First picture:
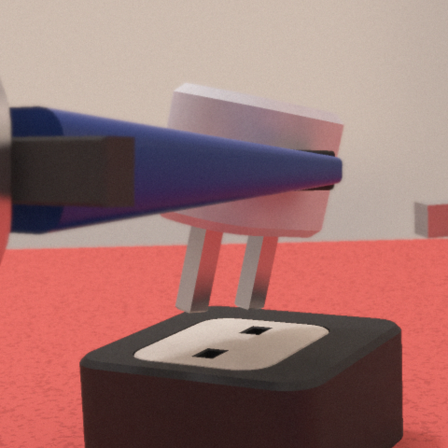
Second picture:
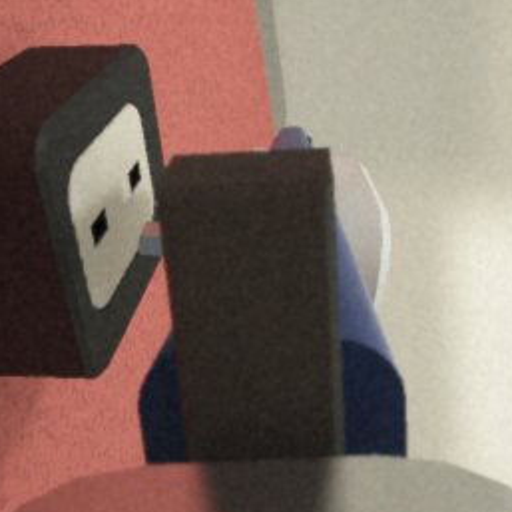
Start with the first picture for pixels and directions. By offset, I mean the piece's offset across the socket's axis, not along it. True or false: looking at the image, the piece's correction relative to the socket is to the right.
True

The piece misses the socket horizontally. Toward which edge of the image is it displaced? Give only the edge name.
left

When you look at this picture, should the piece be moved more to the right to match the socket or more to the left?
right

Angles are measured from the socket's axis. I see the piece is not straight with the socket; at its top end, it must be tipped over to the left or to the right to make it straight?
It must be tipped to the left.

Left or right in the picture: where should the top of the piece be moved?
Left

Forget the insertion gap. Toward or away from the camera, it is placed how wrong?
Too much toward the camera

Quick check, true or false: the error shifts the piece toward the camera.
True

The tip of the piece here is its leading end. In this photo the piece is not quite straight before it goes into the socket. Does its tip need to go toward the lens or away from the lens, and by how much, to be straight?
Away from the lens, 2°

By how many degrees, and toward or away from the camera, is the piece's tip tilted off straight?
2 degrees, toward the camera.

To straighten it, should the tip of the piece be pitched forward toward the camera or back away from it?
The tip should be pitched back away from the camera.
